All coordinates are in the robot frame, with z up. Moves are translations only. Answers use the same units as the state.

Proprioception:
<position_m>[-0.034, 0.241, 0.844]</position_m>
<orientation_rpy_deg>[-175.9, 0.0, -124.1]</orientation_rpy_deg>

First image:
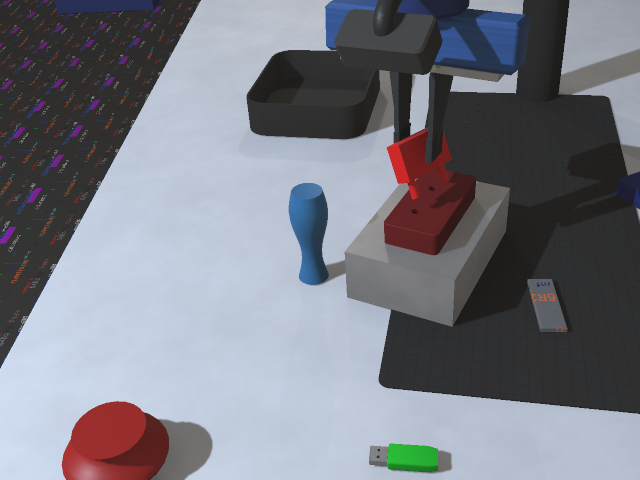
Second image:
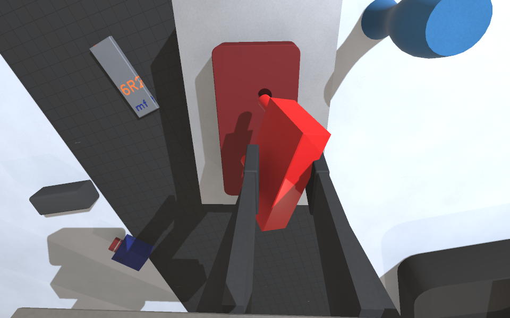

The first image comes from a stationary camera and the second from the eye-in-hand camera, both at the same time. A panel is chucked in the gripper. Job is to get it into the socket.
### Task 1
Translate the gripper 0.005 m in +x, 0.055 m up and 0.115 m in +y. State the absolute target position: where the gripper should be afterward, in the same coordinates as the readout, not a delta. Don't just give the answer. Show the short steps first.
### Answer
Now at [-0.034, 0.241, 0.844]
Move by [0.005, 0.115, 0.055]
x: -0.034 + 0.005 = -0.029
y: 0.241 + 0.115 = 0.356
z: 0.844 + 0.055 = 0.899
Answer: [-0.029, 0.356, 0.899]
